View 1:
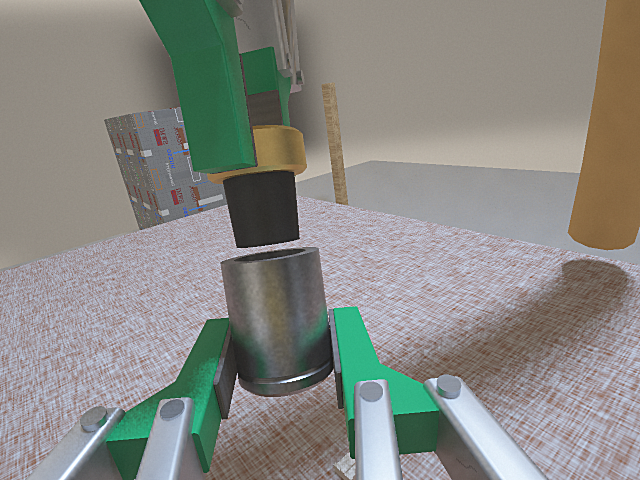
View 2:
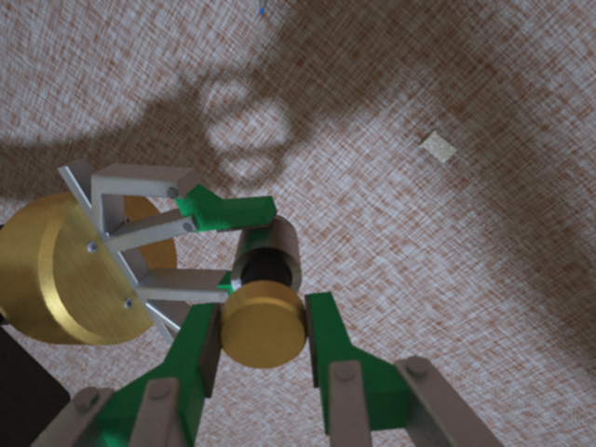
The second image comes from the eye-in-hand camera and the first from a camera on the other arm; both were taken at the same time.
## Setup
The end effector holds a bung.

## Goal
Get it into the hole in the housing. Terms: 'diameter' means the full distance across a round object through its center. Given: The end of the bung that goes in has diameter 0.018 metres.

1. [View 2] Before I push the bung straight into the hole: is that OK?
Yes. It's lined up and straight, so push it straight in.
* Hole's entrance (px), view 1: (270, 254)
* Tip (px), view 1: (268, 243)
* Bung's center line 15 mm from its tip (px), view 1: (260, 185)
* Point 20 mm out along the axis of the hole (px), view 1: (259, 178)
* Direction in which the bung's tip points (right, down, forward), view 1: [0.13, 0.99, 0.07]
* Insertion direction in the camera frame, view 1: [0.13, 0.99, 0.07]
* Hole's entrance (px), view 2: (266, 278)
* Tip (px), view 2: (266, 283)
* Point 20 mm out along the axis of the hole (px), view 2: (264, 313)
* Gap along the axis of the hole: 3.1 mm
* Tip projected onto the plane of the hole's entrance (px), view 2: (266, 278)
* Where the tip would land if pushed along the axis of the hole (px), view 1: (270, 254)
